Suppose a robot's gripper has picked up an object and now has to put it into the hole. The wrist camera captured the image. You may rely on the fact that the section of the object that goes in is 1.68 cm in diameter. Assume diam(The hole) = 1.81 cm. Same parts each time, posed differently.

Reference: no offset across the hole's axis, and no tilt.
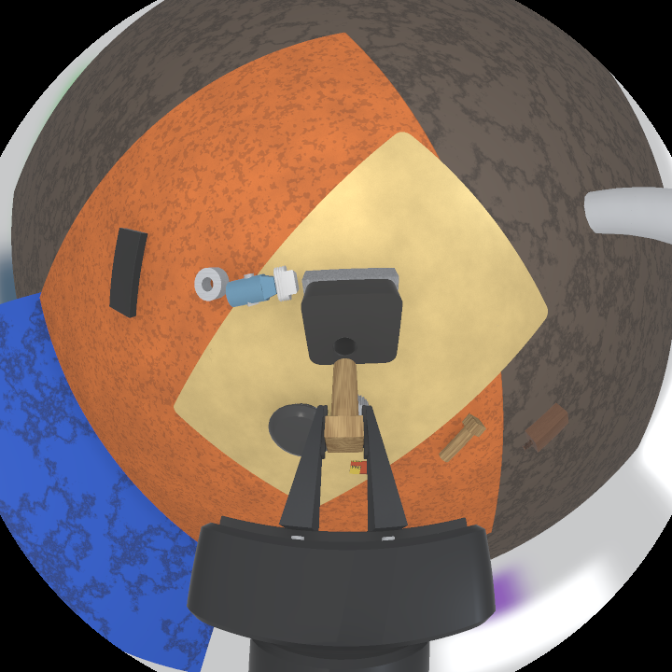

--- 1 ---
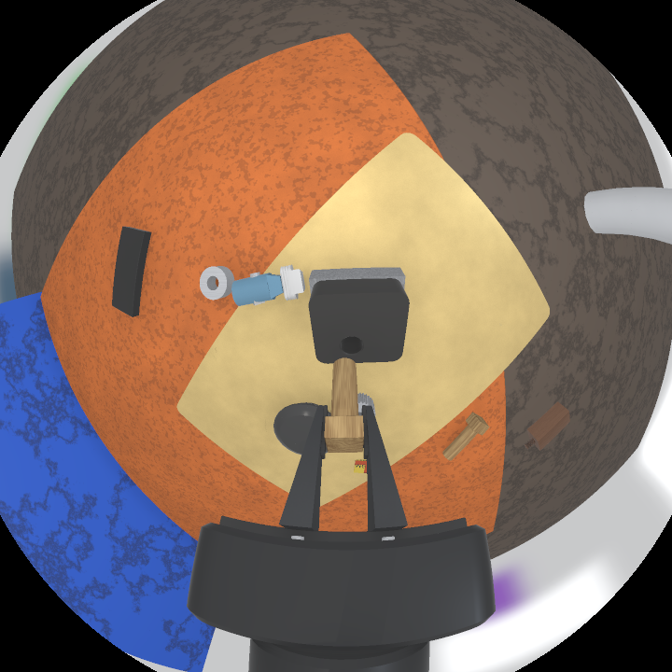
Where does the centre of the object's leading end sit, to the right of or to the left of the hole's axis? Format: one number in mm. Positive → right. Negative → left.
-5.6
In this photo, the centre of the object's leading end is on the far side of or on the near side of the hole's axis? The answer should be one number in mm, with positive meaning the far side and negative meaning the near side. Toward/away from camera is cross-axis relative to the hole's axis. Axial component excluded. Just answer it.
-0.7
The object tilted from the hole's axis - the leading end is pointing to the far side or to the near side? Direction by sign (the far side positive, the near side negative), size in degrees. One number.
-1
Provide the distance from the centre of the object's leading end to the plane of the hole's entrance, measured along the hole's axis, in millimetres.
23.7

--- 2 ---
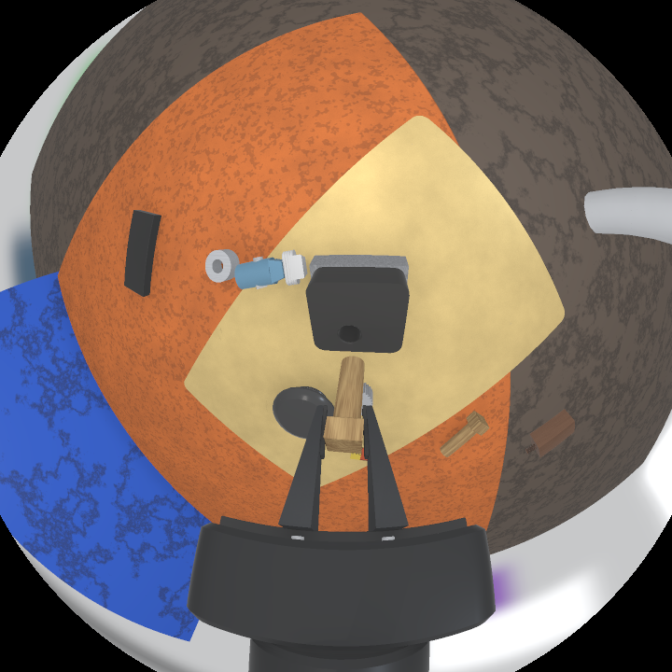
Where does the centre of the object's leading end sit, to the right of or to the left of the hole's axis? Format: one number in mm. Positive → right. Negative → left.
5.1
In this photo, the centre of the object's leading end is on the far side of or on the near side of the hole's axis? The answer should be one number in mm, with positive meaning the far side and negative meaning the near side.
3.0
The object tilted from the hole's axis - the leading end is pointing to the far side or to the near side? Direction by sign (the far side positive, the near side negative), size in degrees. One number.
0
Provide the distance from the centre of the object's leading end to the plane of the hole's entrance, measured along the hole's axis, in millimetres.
27.5

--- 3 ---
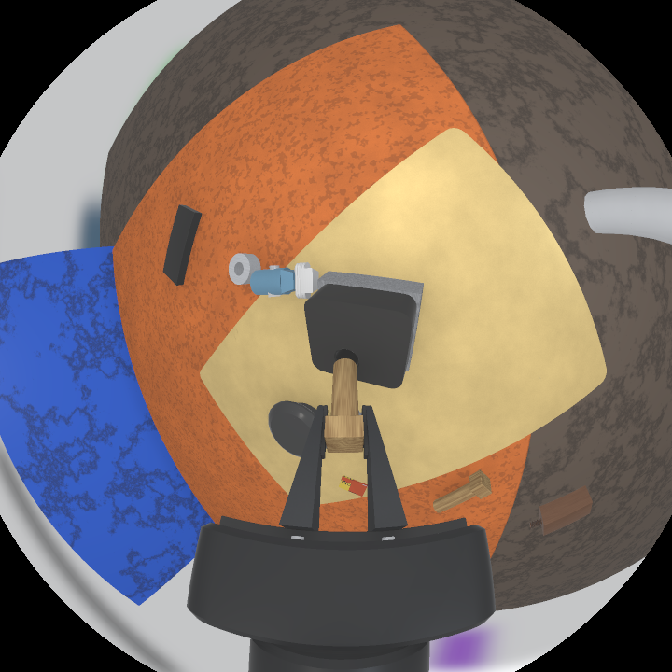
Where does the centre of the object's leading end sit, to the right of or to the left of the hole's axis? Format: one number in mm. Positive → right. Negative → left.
1.6
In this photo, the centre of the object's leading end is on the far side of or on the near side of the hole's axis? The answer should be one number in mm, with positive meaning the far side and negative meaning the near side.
2.6
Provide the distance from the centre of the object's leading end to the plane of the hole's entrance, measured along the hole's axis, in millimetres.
4.5

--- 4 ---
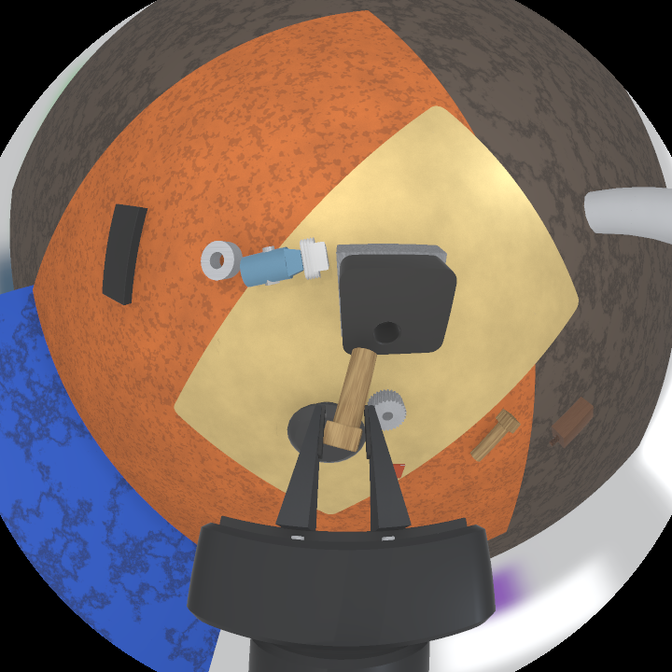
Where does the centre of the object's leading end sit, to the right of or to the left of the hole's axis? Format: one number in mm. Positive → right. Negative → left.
-16.8
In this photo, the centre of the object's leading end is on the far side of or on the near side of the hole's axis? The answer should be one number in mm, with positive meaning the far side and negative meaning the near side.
6.3
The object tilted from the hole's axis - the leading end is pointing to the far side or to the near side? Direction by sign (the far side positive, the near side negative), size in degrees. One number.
-25
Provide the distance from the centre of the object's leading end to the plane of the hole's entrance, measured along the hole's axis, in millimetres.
8.9

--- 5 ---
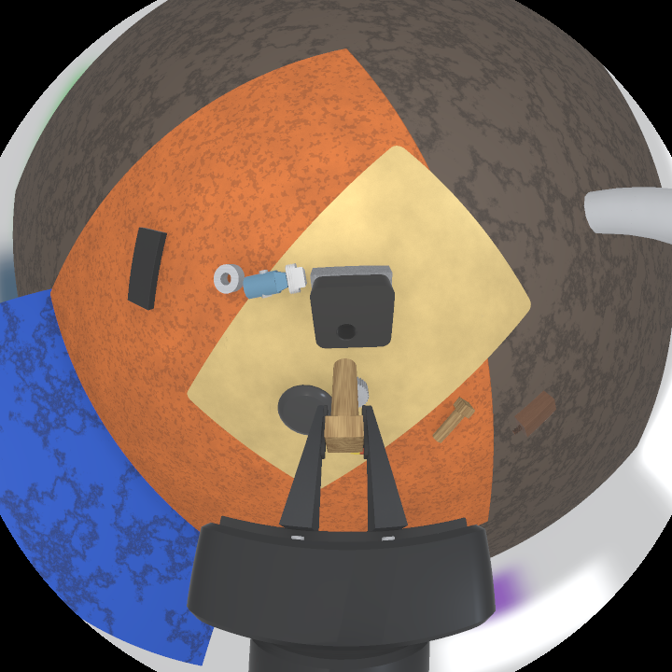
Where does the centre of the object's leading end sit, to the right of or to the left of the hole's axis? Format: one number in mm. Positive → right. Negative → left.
-1.5
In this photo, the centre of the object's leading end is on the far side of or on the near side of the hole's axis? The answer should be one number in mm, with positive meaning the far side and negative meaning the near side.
-10.0
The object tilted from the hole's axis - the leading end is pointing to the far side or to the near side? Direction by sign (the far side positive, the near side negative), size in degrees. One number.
0
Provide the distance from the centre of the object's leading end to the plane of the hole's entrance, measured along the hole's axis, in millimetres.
56.1
